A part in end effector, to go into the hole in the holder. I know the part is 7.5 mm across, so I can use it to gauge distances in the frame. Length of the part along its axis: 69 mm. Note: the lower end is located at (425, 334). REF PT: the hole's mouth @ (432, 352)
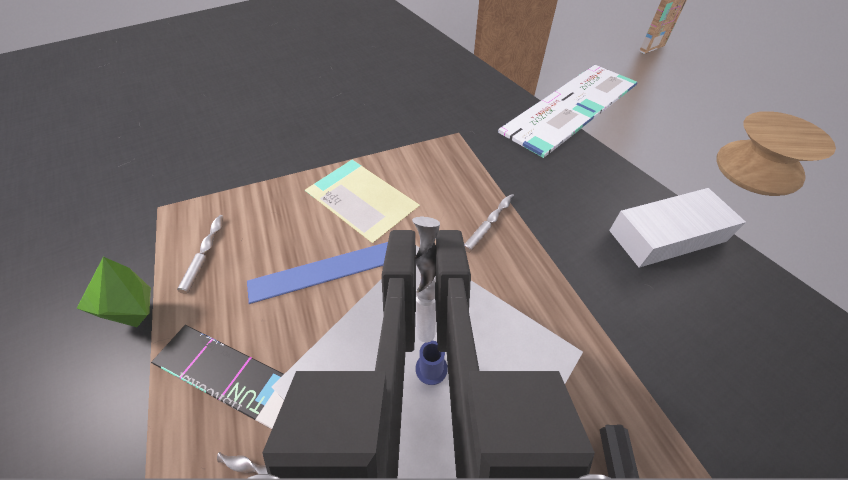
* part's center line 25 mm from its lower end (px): (426, 303)
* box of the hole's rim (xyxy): [422, 343, 441, 361]
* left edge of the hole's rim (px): (422, 352)
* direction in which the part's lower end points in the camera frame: [0.00, 0.62, 0.78]
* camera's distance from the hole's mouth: 17.2 cm
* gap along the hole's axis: 14 mm
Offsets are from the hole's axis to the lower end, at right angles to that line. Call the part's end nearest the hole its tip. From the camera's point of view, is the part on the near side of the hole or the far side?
The far side.
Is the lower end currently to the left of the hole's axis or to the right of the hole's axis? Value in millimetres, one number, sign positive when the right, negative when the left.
-3
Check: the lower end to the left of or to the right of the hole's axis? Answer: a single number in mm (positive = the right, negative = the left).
-3
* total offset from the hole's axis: 3 mm
